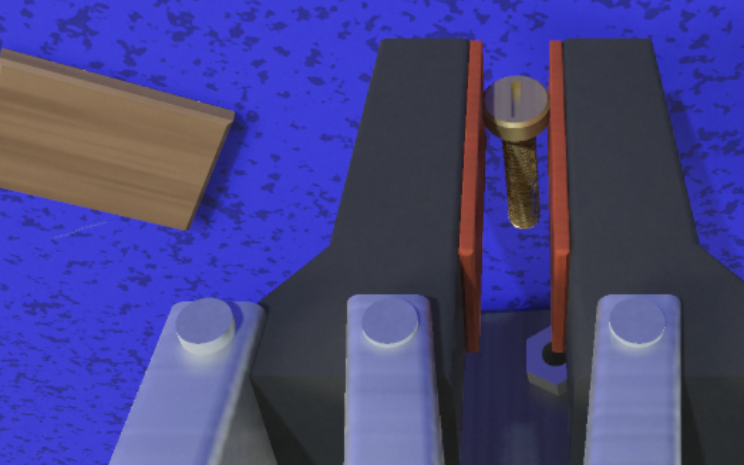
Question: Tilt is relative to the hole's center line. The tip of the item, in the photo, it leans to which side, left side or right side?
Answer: left
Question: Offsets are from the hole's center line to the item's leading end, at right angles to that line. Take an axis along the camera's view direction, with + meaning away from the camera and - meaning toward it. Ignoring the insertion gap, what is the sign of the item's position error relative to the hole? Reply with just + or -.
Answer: -
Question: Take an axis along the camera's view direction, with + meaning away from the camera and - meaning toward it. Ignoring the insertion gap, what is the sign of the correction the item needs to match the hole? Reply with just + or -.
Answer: +
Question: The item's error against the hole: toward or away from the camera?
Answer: Toward
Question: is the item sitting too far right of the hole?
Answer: no
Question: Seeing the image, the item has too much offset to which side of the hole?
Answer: The left
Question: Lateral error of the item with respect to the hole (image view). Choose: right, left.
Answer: Left
